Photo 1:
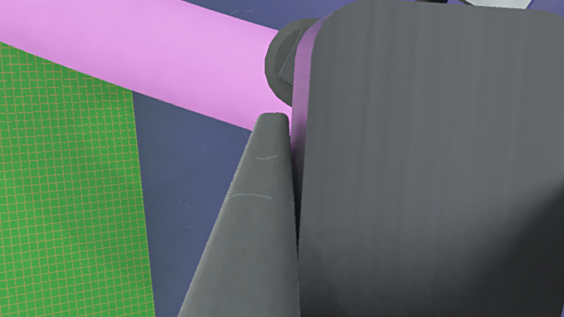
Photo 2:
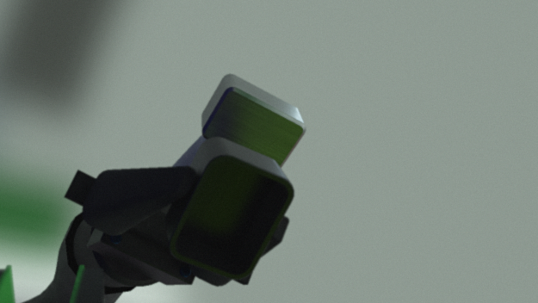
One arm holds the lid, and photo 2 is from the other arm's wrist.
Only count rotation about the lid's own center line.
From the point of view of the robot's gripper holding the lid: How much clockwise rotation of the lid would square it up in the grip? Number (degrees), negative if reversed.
-5
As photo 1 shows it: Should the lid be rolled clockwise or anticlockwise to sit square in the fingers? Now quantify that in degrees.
anticlockwise, 5°
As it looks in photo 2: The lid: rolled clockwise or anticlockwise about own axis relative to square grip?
anticlockwise
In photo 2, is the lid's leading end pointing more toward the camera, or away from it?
toward
